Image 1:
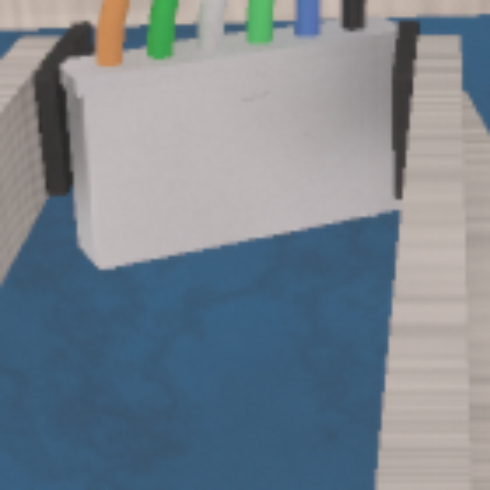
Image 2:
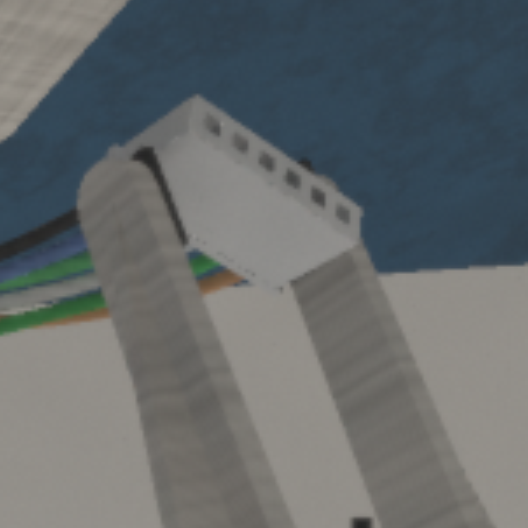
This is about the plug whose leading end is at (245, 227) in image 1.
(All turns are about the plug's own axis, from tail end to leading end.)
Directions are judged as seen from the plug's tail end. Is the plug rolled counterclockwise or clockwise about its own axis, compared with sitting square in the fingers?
counterclockwise

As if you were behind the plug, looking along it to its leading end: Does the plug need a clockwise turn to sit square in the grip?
yes

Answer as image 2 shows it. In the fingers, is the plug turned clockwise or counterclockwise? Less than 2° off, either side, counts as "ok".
clockwise
